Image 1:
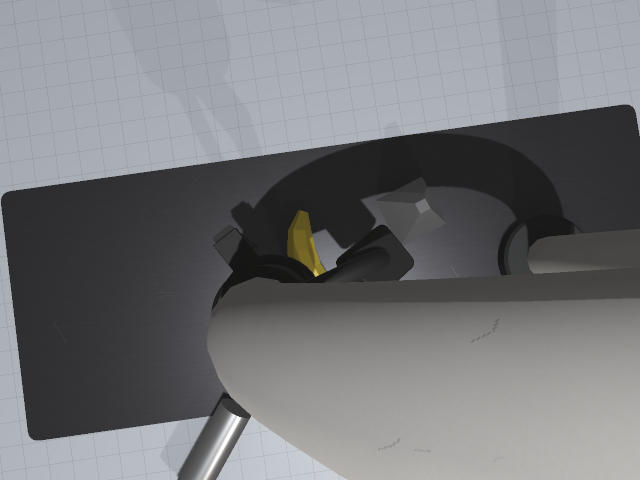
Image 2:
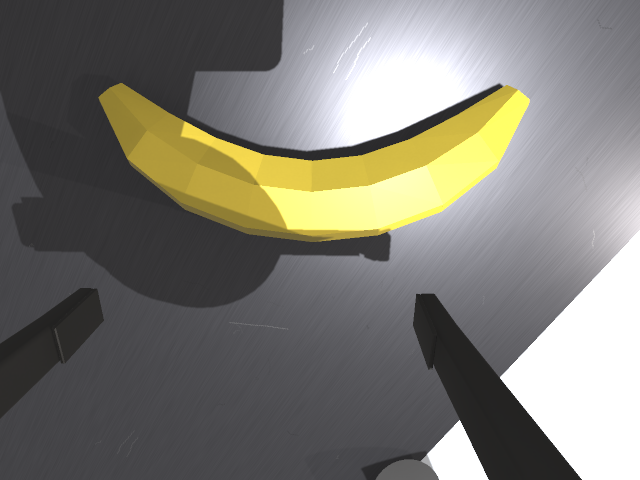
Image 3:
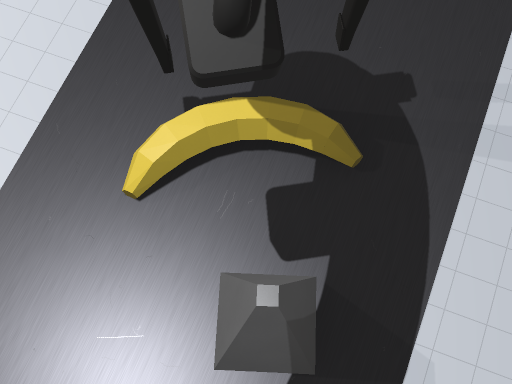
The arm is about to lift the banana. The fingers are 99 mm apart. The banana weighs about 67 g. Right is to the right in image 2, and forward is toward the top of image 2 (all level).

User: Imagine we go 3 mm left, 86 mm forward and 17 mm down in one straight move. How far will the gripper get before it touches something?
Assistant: All the way
